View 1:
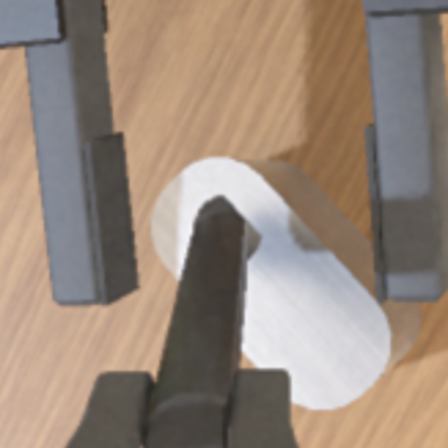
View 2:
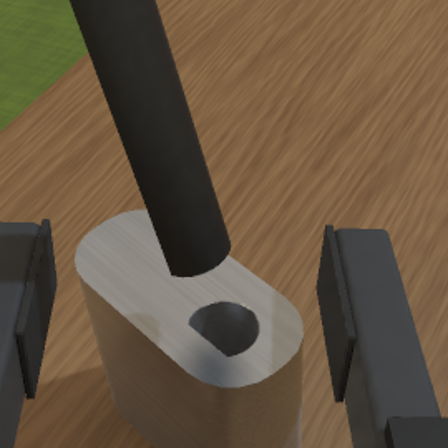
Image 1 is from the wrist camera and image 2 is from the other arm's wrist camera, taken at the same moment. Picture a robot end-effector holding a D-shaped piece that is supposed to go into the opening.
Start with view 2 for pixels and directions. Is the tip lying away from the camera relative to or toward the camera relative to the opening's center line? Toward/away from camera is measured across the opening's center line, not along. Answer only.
away
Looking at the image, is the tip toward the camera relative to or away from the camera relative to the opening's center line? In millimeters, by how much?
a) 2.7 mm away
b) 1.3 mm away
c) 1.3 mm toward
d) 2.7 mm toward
a
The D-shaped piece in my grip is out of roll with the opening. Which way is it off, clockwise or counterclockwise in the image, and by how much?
Clockwise, by 43°.
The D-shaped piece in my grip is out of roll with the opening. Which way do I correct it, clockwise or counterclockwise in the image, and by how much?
Counterclockwise, by 43°.
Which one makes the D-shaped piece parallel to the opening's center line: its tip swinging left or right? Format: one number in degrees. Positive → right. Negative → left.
-10
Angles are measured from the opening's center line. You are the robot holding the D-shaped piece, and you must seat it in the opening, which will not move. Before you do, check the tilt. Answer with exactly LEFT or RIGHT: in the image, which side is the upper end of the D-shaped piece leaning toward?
LEFT
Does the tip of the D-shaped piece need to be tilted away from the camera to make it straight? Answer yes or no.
yes
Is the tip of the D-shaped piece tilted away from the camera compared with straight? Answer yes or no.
no
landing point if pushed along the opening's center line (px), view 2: (203, 318)
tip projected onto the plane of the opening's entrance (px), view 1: (247, 243)
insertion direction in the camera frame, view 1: [0.28, -0.14, 0.95]
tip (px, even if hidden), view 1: (225, 247)
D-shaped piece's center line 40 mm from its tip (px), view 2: (116, 24)
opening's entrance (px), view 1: (227, 229)
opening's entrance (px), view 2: (223, 328)
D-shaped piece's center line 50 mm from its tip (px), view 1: (212, 336)
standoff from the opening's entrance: 16.0 mm
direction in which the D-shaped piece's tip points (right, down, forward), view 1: [0.07, -0.34, 0.94]
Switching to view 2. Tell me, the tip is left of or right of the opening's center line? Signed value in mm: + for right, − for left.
-3.3
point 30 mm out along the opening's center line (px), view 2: (211, 202)
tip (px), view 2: (195, 256)
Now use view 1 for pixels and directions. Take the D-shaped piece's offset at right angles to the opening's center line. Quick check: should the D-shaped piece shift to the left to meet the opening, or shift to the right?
It should shift to the left.
